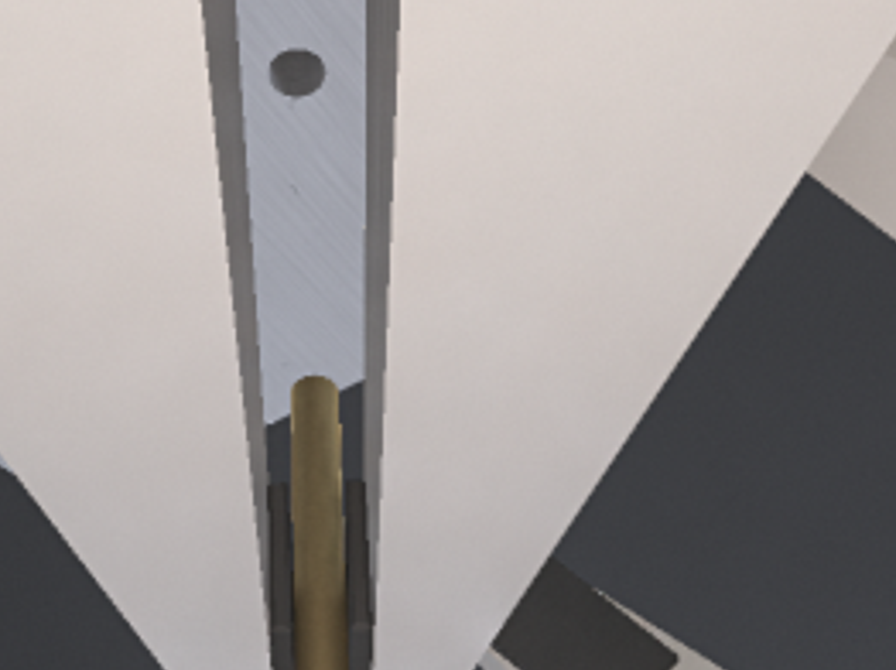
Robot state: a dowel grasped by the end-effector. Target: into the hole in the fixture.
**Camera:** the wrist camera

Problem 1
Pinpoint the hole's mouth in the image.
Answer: (296, 73)
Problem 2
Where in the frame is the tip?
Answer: (314, 391)
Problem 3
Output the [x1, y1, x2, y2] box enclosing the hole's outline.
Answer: [268, 48, 325, 96]
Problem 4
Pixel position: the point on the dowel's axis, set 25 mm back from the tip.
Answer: (321, 633)
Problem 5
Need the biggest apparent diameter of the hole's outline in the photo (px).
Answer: 58 px
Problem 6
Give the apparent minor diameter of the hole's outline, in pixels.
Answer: 48 px
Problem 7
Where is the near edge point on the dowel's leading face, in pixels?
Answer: (313, 375)
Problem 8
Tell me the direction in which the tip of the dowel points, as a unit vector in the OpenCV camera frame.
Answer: [-0.02, -0.87, 0.50]
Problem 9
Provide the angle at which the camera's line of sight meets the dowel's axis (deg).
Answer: 48°
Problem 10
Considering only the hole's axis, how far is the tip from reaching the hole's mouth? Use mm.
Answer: 41 mm
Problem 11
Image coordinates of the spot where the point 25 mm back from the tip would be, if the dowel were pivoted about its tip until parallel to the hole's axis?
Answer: (322, 633)
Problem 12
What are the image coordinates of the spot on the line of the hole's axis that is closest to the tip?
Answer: (306, 390)
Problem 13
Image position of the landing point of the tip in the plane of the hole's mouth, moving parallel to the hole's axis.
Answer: (304, 74)
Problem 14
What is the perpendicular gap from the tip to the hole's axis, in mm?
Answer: 1 mm
